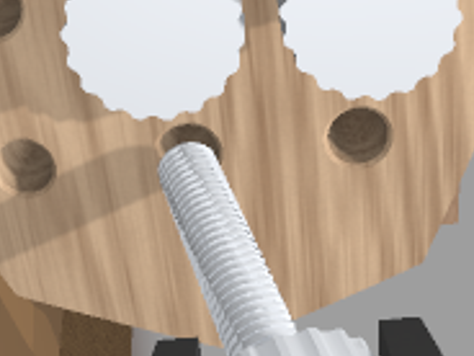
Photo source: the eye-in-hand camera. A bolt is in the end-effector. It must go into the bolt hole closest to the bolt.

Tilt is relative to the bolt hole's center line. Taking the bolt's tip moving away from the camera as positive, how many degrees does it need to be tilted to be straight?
9°
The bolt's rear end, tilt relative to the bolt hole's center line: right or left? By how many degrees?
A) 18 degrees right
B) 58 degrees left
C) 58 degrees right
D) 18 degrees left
A
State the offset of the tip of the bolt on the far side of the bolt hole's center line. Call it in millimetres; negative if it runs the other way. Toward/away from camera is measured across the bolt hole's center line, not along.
0
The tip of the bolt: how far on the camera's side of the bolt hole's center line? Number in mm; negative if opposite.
0
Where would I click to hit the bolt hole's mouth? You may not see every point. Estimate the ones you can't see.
(187, 154)
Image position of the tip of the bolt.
(186, 165)
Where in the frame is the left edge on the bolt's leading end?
(157, 168)
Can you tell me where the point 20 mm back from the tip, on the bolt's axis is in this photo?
(220, 246)
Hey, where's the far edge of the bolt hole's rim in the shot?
(185, 181)
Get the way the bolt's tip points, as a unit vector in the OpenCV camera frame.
[-0.26, -0.55, 0.80]
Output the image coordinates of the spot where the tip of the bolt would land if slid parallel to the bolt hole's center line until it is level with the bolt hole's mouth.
(187, 154)
